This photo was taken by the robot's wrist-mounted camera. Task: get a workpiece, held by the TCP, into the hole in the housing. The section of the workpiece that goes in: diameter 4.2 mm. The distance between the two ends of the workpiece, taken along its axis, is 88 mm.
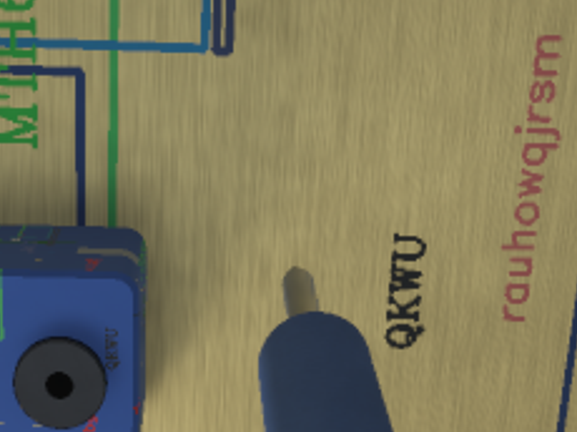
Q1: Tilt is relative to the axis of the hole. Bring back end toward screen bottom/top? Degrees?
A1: Toward screen top, 6°
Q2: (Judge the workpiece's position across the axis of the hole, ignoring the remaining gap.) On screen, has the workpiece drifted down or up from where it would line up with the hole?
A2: Up
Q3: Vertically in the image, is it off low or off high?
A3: High
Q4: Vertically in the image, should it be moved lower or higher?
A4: Lower
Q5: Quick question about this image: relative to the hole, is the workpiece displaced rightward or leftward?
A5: It's displaced rightward.
